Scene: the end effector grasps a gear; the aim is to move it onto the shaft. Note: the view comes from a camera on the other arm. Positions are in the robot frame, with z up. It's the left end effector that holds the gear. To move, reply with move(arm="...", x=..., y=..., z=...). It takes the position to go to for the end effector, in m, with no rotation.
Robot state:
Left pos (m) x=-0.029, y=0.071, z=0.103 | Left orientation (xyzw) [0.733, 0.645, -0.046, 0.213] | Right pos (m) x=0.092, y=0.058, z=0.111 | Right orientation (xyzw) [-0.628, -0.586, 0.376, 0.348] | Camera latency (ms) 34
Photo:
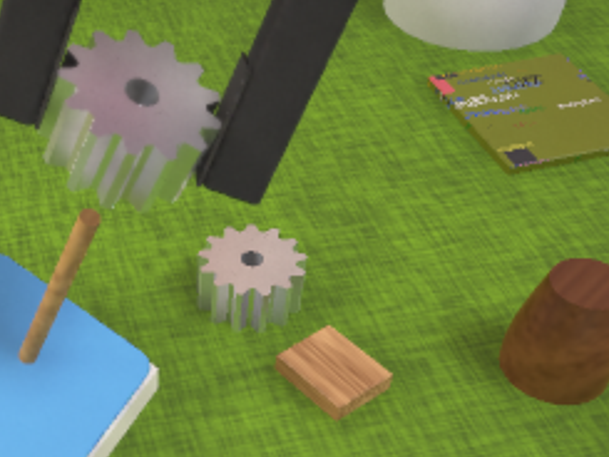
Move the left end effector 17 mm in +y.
move(arm="left", x=-0.029, y=0.088, z=0.103)
